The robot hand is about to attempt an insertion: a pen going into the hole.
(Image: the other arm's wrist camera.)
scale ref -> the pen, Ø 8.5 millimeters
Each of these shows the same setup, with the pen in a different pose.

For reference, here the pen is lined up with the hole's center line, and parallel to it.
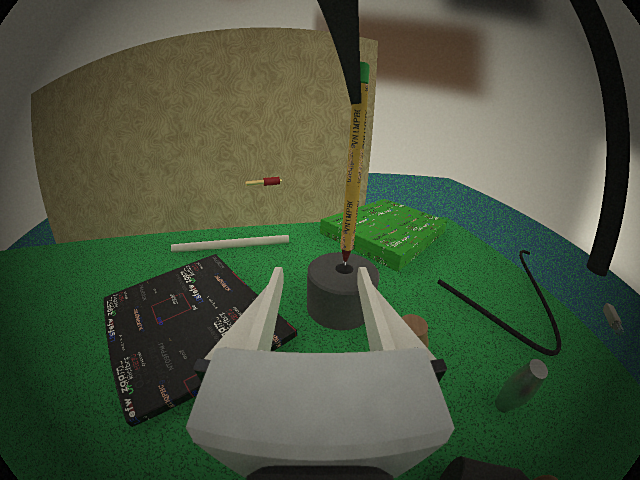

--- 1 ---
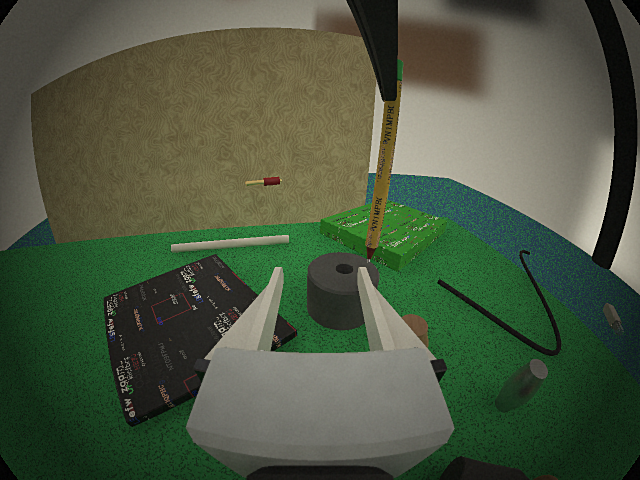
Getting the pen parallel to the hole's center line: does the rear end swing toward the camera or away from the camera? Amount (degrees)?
0°

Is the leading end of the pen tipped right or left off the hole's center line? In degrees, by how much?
1° left
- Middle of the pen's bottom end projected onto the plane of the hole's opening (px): [366, 271]
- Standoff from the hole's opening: 6.7 mm
